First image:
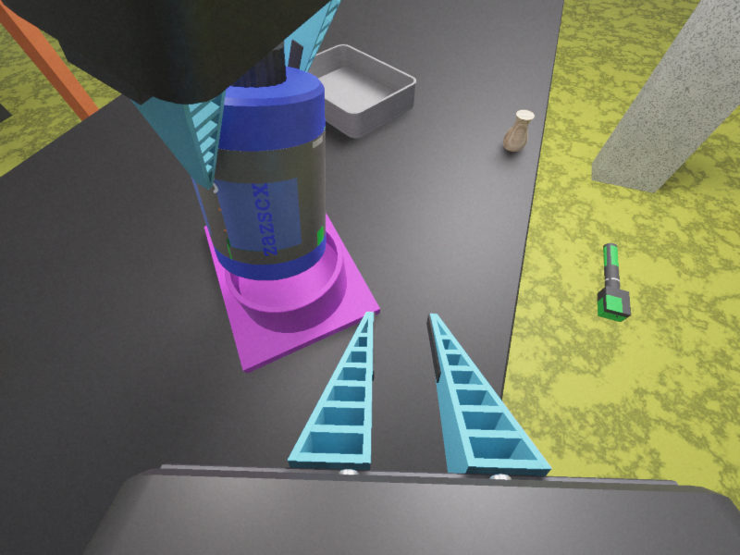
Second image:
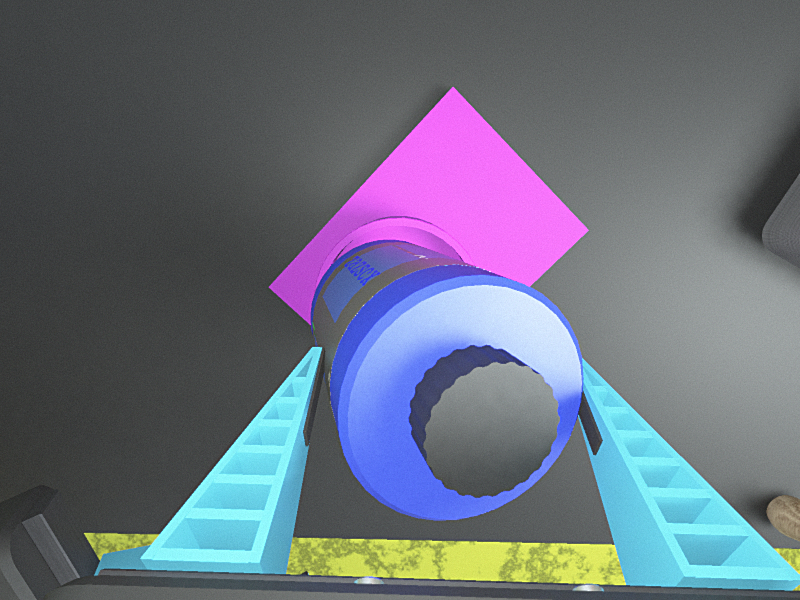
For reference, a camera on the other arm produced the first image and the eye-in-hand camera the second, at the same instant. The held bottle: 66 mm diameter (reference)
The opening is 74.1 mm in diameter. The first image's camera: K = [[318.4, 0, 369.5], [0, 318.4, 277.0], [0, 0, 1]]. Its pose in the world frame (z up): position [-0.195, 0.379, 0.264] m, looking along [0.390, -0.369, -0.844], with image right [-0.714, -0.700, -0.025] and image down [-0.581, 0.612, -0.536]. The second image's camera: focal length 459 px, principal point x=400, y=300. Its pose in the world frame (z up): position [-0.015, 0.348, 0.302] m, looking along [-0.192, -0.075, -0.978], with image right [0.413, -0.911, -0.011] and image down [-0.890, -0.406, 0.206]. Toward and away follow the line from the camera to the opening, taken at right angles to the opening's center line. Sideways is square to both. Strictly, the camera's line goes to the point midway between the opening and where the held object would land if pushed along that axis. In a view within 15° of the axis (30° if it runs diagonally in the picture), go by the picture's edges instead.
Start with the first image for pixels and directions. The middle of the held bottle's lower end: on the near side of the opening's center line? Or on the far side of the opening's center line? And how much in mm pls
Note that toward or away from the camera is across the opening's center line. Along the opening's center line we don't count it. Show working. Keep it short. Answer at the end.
The first image: leading end at x=273, y=246, opening at x=284, y=259
The second image: leading end at x=386, y=314, opening at x=398, y=303
Let g be the gap along the axis, d the offset away from the first image's camera, and s the offset to the right in the first image
s ≈ -3.2 mm
In the first image it looks 9.9 mm out along the axis: 0.63 g + 0.78 d + 0.01 s = 9.9
In the second image it looks 5.1 mm out along the axis: 0.21 g - 0.76 d + 0.62 s = 5.1
Solving: g = 20.3 mm, d = -3.7 mm
=> 3.7 mm to the near side
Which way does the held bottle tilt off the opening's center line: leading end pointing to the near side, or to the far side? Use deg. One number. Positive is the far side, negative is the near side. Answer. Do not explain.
-10
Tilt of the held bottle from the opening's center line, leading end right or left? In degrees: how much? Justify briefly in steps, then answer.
Leading end at x=273, y=246
50 mm back along its center line: x=261, y=171
If it were straight, that would be at x=244, y=184
The difference has a component of 21.1 px right
At about 2.01 px/mm, that's 21.1 / 2.01 = 10.5 mm
Its tail end leans asin(10.5 / 50) = 12° that way, so its leading end points left
=> 12 degrees left
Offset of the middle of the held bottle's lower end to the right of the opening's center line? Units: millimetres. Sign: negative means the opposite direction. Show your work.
Leading end at x=273, y=246, opening at x=284, y=259
Gap along the axis ≈ 20.2 mm
Pushed straight in, it lands at x=281, y=264
Its miss has a component of 4.8 px left
Scale that way ≈ 1.49 px/mm
Offset = 4.8 / 1.49 = 3.2 mm
=> -3.2
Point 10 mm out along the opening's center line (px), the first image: x=280, y=250
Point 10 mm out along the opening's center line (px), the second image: x=398, y=308
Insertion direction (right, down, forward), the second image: [0.01, -0.21, 0.98]
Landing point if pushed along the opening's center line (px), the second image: x=388, y=304
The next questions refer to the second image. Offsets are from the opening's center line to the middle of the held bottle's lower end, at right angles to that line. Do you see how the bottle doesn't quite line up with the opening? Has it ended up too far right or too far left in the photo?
It's ended up too far left.
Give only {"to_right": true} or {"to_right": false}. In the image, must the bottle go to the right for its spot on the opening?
{"to_right": true}
